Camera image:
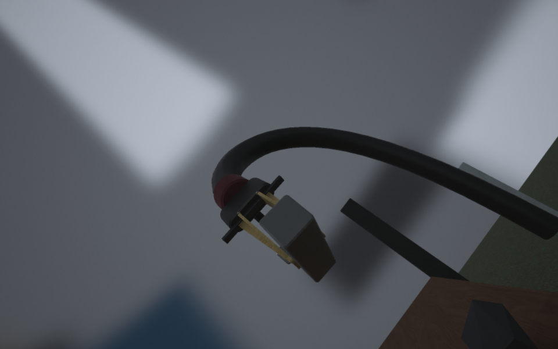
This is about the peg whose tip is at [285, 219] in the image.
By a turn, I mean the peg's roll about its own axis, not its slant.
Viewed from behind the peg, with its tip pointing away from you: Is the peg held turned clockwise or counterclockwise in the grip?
Counterclockwise
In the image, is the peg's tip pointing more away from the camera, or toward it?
Toward
